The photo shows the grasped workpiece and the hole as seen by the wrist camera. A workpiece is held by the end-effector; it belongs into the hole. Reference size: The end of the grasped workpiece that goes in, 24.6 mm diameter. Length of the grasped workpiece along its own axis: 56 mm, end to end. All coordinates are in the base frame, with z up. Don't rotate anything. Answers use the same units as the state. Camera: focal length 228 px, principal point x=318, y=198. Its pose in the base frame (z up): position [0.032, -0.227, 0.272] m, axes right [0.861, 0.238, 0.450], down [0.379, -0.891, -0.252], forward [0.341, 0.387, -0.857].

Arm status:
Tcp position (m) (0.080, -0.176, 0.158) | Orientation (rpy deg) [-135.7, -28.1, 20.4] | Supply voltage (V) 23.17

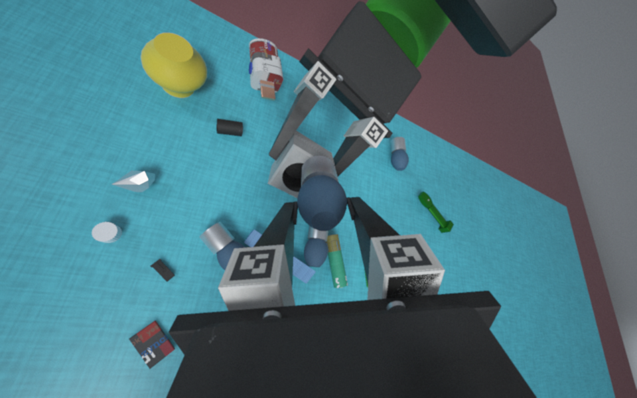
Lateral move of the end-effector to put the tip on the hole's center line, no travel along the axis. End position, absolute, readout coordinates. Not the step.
(0.071, -0.184, 0.147)
